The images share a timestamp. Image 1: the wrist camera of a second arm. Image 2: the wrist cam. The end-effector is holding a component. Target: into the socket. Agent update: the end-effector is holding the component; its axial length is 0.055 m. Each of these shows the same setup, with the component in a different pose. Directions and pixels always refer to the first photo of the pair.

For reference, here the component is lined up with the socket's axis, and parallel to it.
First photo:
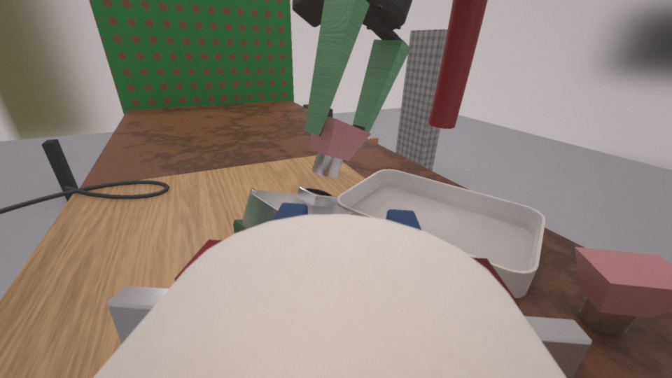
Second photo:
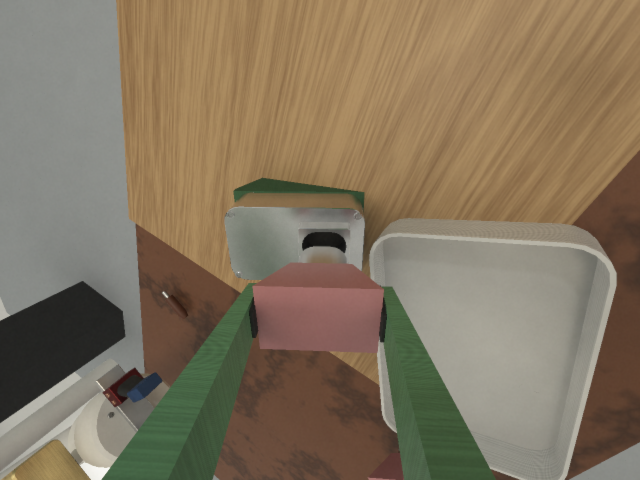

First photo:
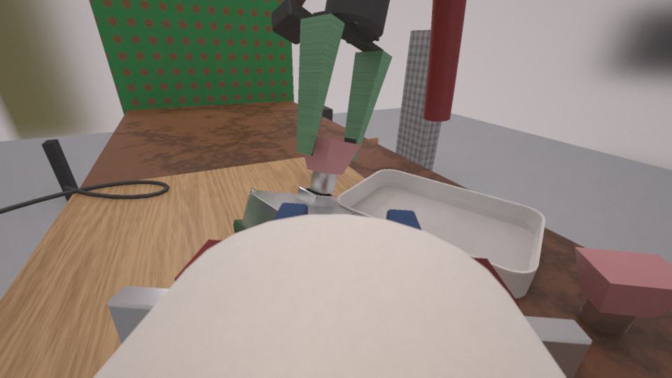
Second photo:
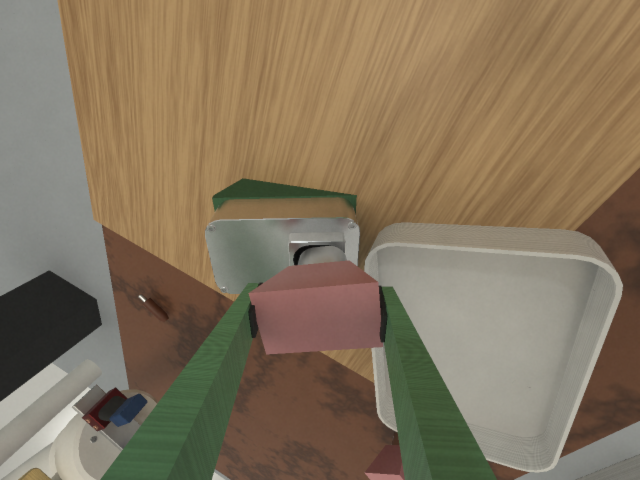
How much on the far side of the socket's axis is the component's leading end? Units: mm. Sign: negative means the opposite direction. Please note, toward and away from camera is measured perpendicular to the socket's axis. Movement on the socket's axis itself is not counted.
2.6

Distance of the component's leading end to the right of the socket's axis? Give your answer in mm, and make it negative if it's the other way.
2.4

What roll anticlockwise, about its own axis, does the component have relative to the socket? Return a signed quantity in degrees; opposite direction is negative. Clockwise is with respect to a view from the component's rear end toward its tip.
8

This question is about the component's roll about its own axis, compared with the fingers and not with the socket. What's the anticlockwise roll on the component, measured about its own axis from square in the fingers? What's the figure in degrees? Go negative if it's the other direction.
8
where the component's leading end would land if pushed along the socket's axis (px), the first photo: x=321, y=192
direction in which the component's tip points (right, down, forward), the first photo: [-0.20, 0.97, 0.16]
